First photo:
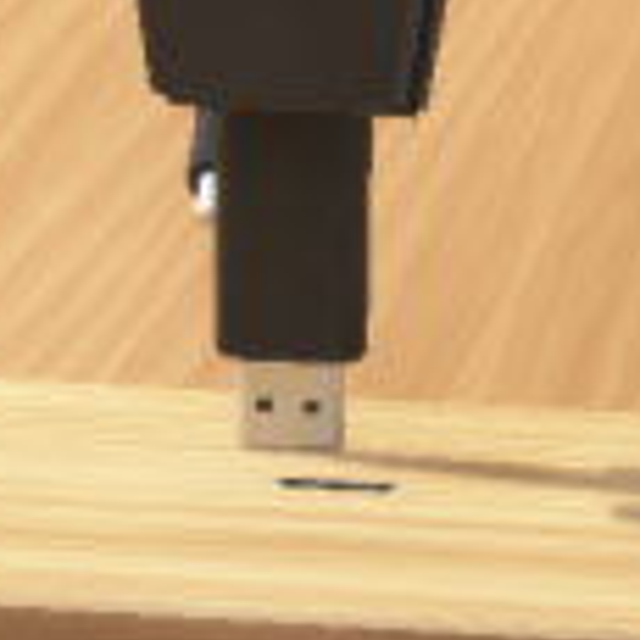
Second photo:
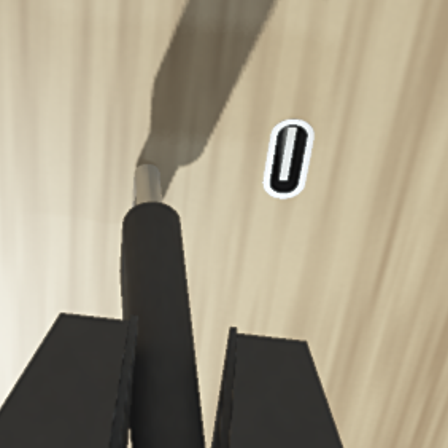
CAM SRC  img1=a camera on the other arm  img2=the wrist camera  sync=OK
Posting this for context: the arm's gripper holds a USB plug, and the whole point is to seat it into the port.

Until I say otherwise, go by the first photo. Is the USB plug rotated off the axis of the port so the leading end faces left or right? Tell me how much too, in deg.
right, 1 degree

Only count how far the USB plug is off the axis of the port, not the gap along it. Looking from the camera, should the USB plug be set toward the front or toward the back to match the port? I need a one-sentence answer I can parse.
It should be set toward the front.

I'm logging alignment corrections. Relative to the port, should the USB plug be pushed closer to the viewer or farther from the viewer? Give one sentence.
It should be pushed closer to the viewer.

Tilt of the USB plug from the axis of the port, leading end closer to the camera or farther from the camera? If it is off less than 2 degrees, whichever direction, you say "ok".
farther

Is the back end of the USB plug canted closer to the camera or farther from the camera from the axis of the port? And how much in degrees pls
closer, 6 degrees
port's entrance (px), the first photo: (336, 485)
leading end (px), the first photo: (290, 445)
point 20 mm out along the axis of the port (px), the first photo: (344, 197)
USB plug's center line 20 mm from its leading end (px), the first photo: (292, 179)
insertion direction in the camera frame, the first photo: [-0.04, 0.96, 0.27]
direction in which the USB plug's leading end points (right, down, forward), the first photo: [-0.03, 0.93, 0.36]
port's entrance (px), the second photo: (288, 159)
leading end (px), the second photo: (144, 194)
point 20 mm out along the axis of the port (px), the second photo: (296, 309)
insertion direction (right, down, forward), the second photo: [0.03, -0.75, 0.66]
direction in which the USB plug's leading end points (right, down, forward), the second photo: [-0.07, -0.75, 0.65]
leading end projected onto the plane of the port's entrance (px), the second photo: (145, 192)
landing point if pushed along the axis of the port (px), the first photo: (290, 448)

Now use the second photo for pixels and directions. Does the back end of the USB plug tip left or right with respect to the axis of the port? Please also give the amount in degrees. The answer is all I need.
right, 6 degrees

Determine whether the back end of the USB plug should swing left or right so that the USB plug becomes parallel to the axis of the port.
left
